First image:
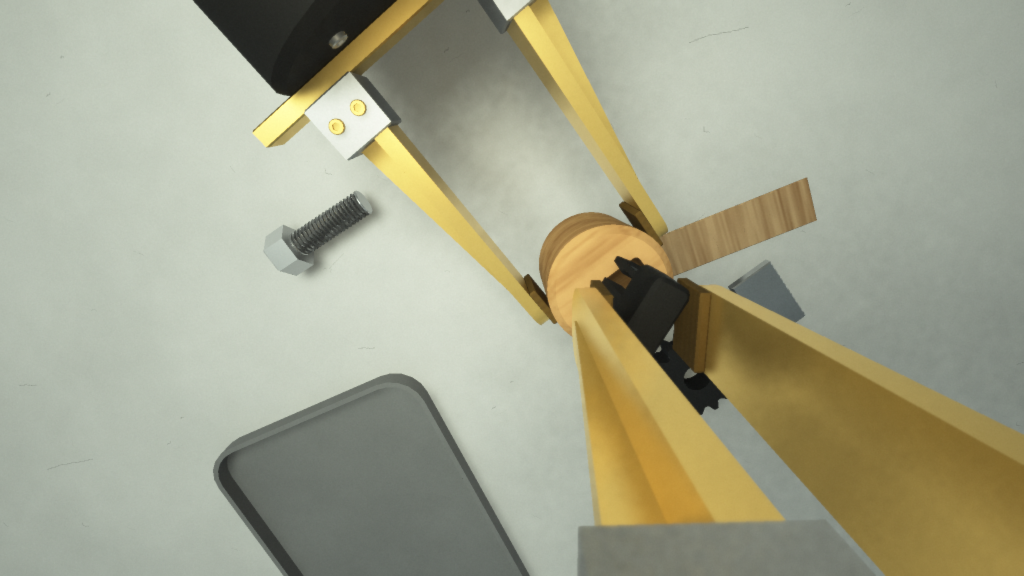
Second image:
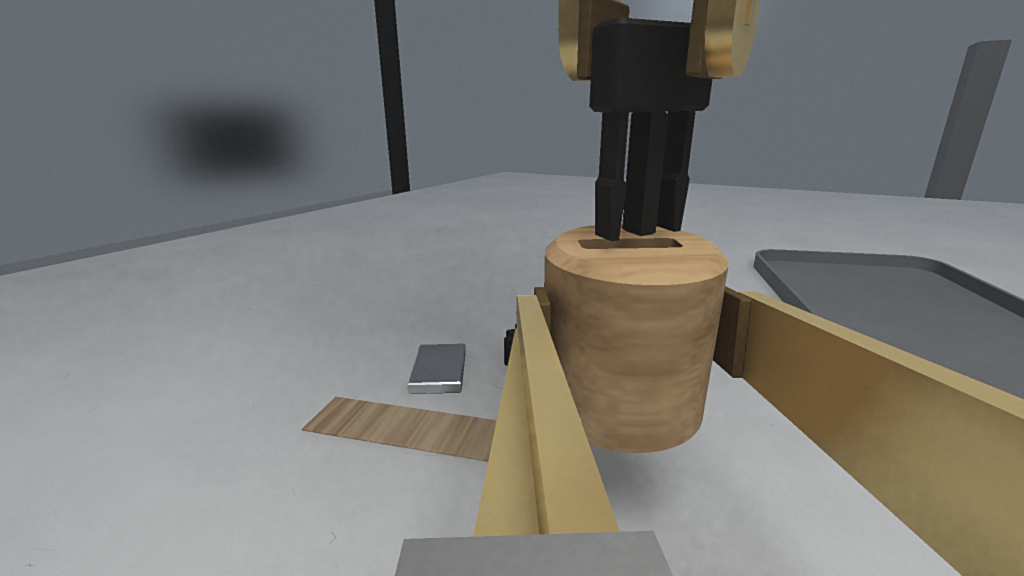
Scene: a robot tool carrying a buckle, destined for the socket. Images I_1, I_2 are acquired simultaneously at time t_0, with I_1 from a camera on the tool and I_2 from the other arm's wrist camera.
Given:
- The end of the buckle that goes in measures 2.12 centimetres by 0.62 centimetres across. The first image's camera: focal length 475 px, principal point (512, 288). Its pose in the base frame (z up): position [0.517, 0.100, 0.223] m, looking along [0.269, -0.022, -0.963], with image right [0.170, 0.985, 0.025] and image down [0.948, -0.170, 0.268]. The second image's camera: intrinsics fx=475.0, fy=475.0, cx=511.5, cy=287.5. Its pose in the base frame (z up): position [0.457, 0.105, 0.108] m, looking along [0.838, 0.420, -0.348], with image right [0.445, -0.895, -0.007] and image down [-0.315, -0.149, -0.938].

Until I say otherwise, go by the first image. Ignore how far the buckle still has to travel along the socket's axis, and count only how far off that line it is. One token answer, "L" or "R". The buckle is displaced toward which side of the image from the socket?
L
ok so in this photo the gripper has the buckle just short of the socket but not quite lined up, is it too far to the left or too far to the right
too far to the left
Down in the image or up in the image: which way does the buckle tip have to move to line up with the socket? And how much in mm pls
Down, 1 mm
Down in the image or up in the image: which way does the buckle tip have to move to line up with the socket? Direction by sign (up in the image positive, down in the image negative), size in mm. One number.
-1
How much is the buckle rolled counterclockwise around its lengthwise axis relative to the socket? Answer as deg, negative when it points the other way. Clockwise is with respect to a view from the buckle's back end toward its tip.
24
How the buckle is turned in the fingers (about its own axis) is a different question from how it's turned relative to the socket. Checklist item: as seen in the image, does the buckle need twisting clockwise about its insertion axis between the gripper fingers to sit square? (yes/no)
No
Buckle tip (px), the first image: (609, 286)
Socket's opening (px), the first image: (614, 286)
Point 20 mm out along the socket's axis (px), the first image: (630, 305)
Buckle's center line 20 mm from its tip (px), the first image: (625, 305)
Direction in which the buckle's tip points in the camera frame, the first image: [-0.01, -0.25, 0.97]
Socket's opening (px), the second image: (629, 243)
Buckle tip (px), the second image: (638, 232)
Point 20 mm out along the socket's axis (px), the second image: (637, 152)
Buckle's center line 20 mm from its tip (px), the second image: (647, 137)
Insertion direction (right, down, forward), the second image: [0.01, 0.93, 0.37]
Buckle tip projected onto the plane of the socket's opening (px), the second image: (637, 245)
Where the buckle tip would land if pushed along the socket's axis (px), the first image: (607, 284)
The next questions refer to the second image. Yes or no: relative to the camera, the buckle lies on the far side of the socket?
No
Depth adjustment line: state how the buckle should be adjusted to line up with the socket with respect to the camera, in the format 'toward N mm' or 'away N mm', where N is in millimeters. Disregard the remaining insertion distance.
away 2 mm
